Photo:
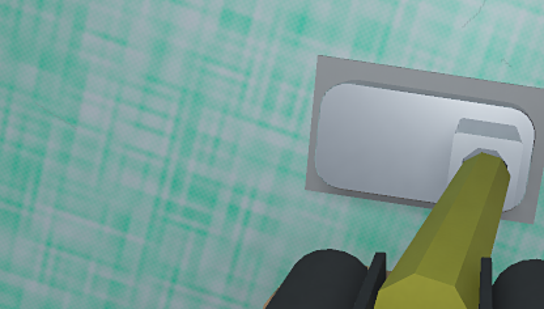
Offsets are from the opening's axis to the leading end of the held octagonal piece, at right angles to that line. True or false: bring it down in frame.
True
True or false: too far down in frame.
False
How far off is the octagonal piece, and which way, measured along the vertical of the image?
2.3 mm toward the top
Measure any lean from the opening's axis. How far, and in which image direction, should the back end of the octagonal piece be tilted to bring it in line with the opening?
4.7° to the right
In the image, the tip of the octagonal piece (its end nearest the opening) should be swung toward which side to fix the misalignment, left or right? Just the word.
left
